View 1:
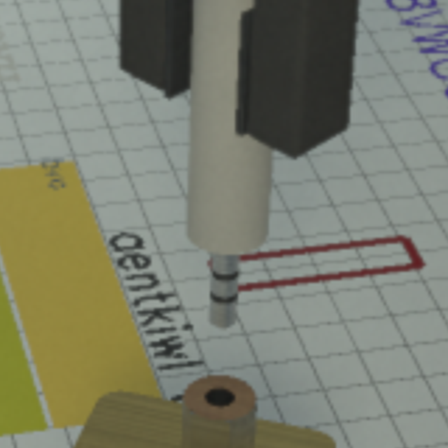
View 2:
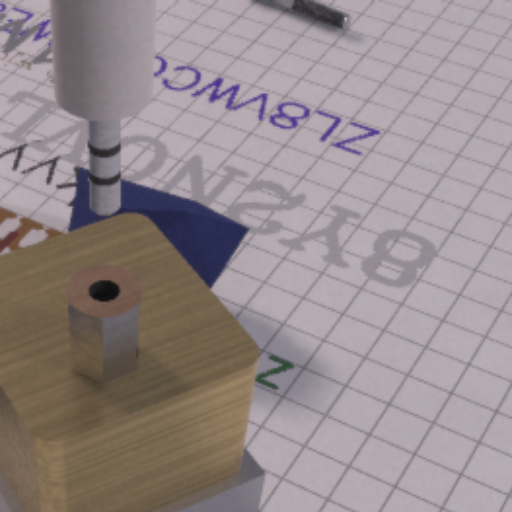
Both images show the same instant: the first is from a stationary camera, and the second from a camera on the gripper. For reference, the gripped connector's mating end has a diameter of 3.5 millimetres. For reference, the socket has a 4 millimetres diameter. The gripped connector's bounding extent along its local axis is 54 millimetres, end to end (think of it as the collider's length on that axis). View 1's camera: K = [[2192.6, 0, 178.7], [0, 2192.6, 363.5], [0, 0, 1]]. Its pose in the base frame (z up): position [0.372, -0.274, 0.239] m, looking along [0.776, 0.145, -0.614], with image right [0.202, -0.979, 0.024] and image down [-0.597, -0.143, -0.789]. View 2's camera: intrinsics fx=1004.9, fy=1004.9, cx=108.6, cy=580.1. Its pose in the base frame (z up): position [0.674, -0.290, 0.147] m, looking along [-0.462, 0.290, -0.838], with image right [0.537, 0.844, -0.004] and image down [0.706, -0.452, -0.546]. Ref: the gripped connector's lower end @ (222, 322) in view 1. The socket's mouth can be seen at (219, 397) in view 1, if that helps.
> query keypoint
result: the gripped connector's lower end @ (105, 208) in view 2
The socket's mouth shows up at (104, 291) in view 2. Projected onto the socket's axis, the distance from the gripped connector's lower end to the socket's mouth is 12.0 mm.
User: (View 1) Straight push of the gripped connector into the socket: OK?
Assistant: Yes. It's lined up and straight, so push it straight in.
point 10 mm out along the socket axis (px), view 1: (222, 336)
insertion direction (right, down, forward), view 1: [-0.02, 0.79, 0.61]
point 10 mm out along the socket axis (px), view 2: (103, 223)
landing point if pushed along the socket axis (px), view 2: (105, 291)
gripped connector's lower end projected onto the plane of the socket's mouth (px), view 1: (219, 396)
